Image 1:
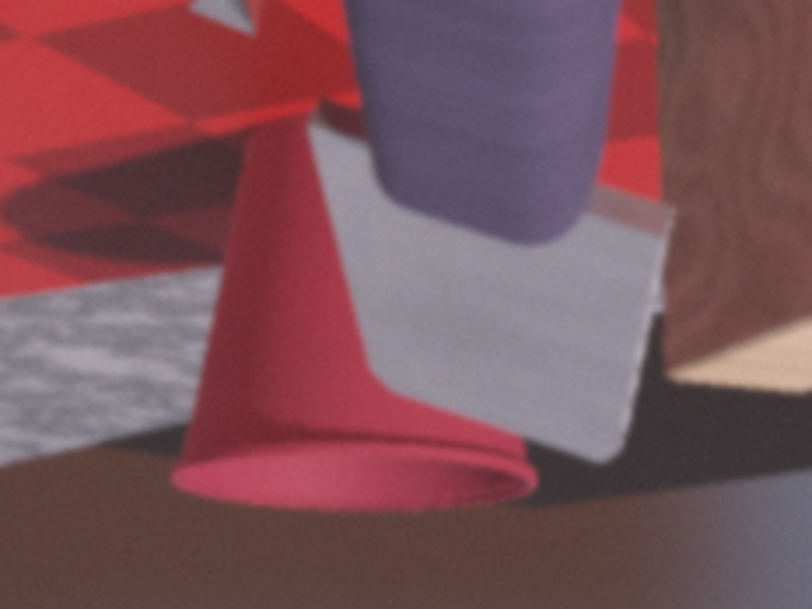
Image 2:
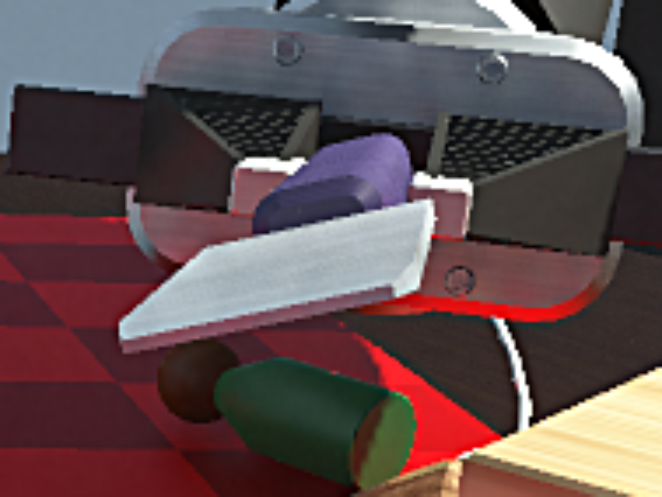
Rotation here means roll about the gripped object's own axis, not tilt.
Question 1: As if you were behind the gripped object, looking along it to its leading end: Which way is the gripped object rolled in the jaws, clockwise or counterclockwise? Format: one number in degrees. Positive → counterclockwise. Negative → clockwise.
-19
